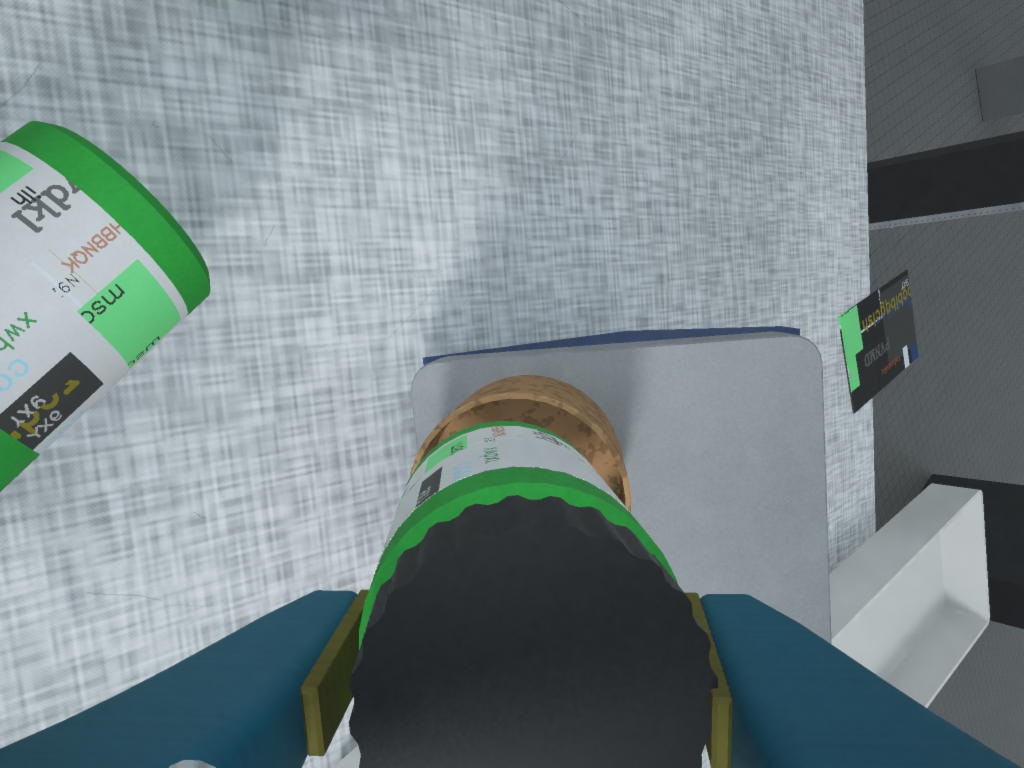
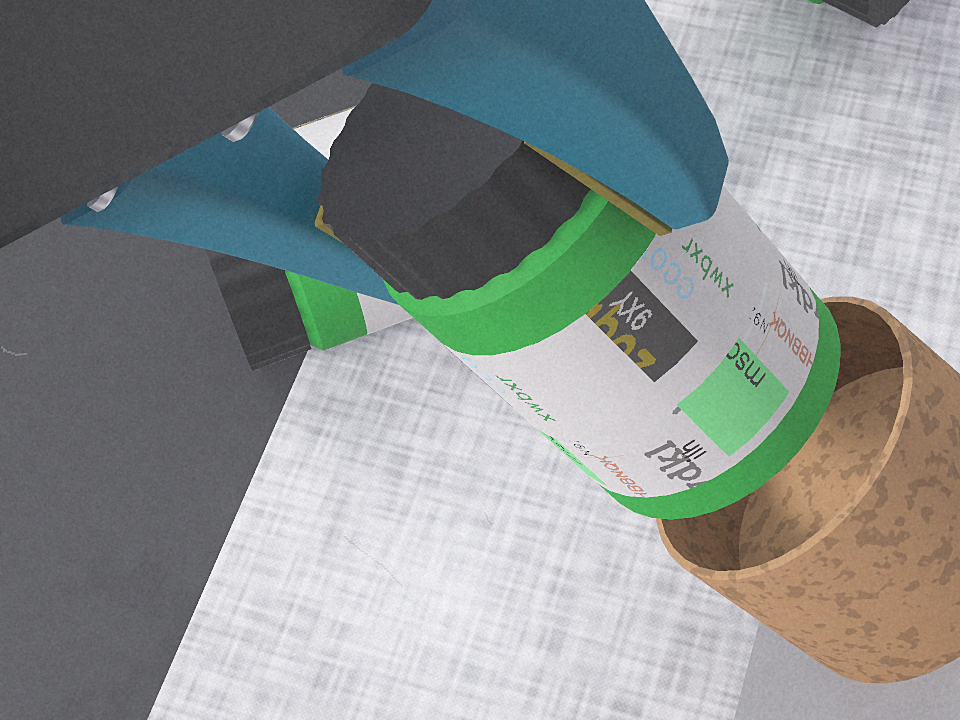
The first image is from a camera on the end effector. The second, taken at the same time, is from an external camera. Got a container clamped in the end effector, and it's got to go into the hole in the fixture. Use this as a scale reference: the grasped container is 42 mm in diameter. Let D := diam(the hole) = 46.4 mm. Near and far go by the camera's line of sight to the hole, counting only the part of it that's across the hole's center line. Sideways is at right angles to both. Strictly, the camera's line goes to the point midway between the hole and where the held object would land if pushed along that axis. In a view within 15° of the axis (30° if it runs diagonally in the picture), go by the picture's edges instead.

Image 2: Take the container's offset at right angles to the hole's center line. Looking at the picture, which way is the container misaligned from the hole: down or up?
Down
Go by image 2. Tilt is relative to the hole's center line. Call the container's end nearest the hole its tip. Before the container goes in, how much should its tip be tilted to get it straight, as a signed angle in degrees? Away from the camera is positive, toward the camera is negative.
-7°
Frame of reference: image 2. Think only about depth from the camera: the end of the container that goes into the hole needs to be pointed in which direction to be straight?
Toward the camera
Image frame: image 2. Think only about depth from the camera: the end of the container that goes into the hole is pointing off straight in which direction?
Away from the camera
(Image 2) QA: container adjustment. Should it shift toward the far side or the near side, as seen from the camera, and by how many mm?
Near side, 1.4 mm
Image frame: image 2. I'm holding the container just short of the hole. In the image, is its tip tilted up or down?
Down
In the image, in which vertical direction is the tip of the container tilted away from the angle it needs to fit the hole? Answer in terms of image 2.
Down
